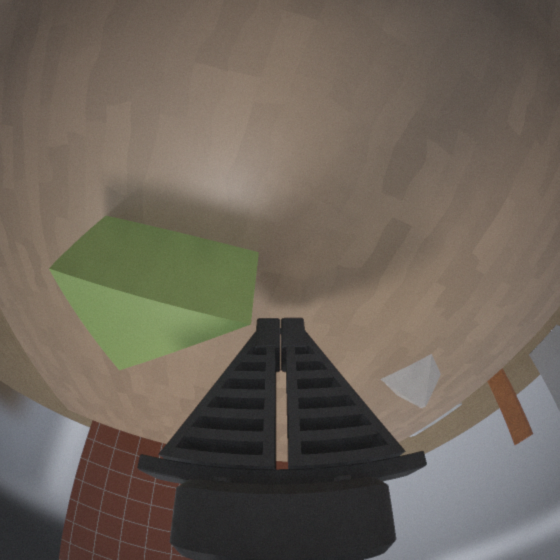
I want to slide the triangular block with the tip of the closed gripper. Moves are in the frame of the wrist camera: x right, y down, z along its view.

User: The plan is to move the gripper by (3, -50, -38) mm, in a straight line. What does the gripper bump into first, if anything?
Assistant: The triangular block

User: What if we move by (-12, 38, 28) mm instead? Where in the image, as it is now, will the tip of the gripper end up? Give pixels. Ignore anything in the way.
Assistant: (260, 383)

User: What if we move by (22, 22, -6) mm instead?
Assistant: (327, 378)

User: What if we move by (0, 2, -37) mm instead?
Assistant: (280, 360)

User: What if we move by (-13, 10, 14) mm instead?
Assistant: (256, 344)

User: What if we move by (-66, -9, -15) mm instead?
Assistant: (137, 314)

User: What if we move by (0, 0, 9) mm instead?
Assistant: (280, 328)
